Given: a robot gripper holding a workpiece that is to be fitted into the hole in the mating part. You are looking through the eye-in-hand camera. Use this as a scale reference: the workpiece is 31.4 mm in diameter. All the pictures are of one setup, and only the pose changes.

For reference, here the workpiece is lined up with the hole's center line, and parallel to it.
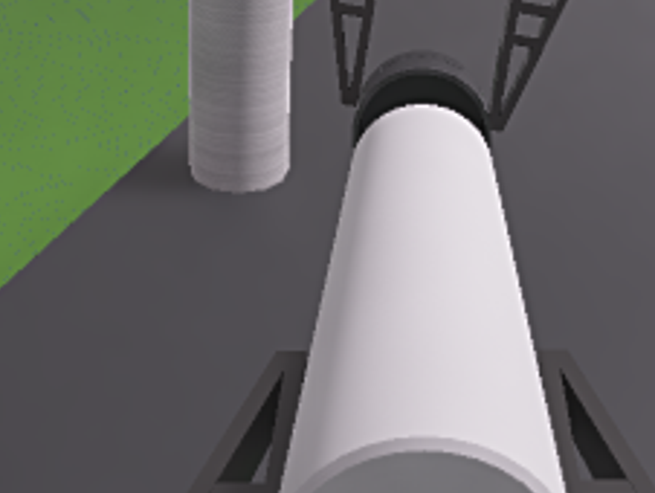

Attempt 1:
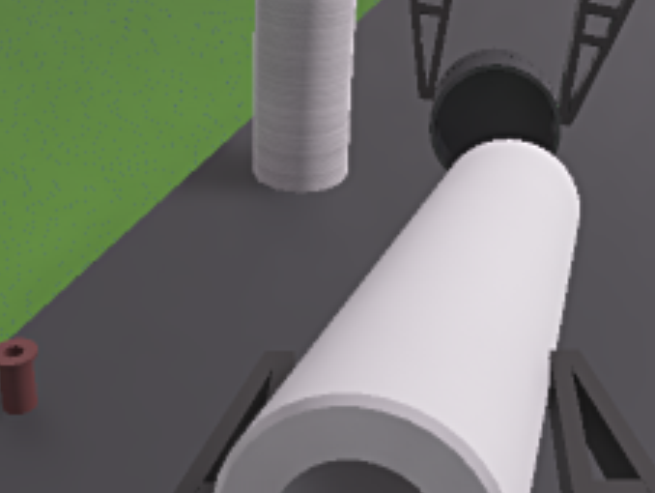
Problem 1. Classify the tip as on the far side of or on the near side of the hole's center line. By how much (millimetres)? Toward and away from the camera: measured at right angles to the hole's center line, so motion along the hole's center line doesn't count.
far side, 6.2 mm

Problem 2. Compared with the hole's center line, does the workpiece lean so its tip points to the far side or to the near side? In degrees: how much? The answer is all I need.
far side, 5°
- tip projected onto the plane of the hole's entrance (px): x=502, y=150
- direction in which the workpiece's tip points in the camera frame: [0.18, -0.18, 0.97]

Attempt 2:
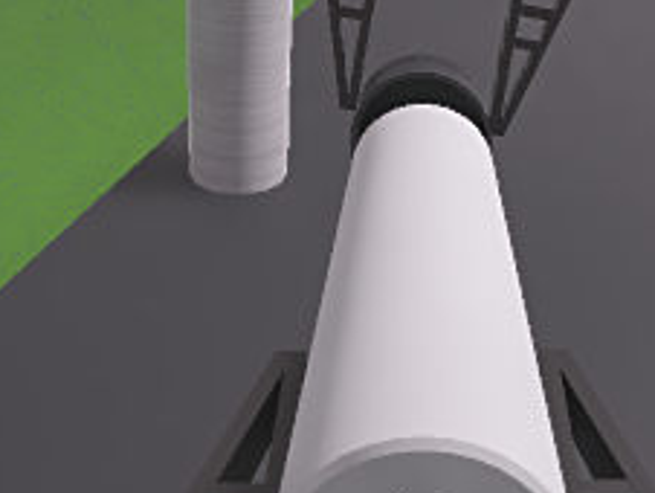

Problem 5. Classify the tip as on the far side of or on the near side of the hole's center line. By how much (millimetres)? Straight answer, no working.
near side, 0.1 mm

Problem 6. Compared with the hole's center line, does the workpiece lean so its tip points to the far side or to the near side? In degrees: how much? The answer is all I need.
0°
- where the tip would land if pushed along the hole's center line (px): x=422, y=141
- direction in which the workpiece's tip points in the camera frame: [-0.01, -0.27, 0.96]

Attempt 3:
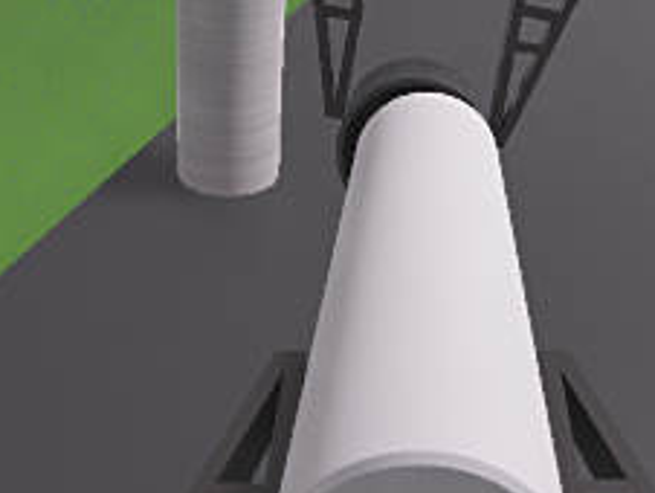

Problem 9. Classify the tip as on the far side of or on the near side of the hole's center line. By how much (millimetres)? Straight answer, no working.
far side, 0.4 mm

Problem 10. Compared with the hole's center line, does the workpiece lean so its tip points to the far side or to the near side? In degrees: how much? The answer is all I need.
near side, 2°
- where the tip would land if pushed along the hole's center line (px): x=426, y=155
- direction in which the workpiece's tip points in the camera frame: [-0.01, -0.30, 0.95]

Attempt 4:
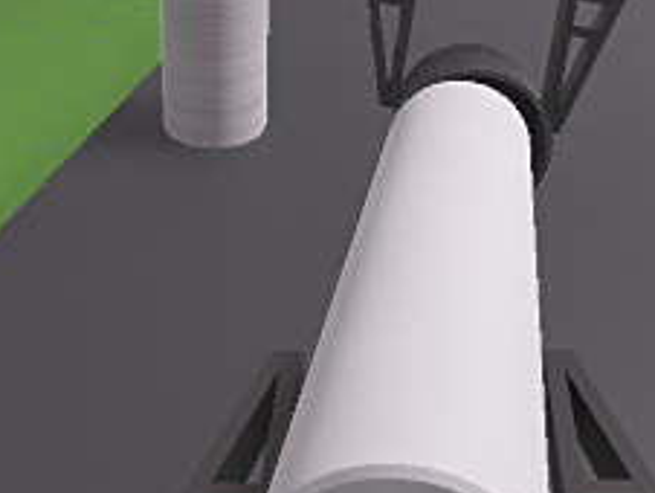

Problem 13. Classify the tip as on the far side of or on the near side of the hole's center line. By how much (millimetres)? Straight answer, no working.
near side, 1.0 mm

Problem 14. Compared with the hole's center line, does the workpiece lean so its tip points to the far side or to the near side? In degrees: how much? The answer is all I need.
far side, 2°
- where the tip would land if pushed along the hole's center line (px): x=457, y=145
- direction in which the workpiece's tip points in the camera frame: [0.06, -0.33, 0.94]

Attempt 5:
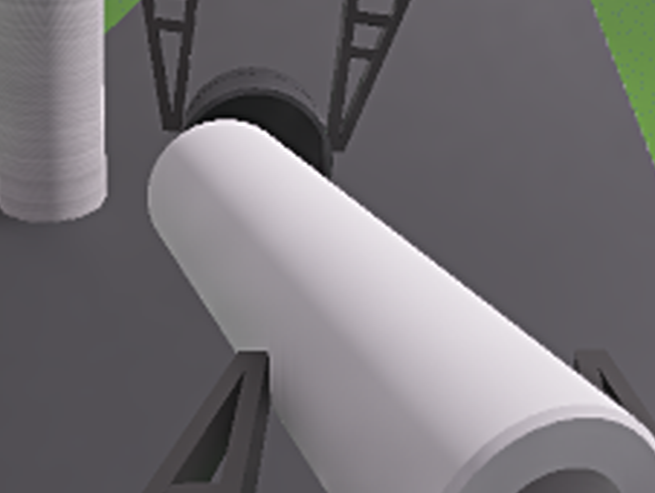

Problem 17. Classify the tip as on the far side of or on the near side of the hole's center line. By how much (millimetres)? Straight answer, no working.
far side, 2.4 mm

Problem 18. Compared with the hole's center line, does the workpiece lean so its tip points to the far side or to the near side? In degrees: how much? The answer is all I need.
far side, 1°
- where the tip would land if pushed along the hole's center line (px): x=222, y=174
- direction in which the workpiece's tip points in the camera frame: [-0.43, -0.23, 0.87]

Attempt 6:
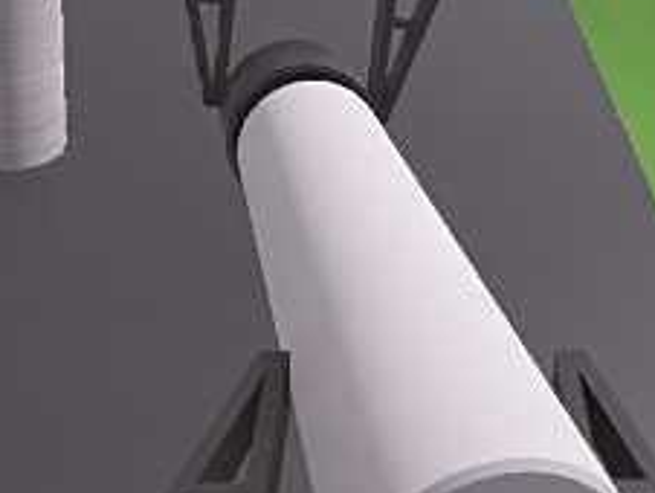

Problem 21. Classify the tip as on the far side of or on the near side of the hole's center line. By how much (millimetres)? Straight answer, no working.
0.0 mm

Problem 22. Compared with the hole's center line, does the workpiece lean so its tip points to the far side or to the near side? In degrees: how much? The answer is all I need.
0°
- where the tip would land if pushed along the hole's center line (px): x=306, y=140
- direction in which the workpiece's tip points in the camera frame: [-0.25, -0.33, 0.91]

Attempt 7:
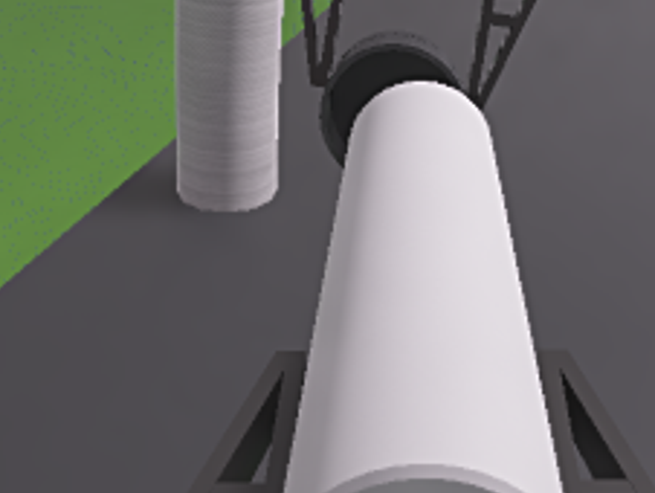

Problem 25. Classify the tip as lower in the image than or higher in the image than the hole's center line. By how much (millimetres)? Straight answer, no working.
lower, 3.4 mm

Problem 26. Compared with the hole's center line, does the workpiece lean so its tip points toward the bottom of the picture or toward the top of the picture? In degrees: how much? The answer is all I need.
up, 5°
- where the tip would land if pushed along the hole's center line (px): x=420, y=130
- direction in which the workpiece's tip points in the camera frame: [-0.02, -0.33, 0.94]
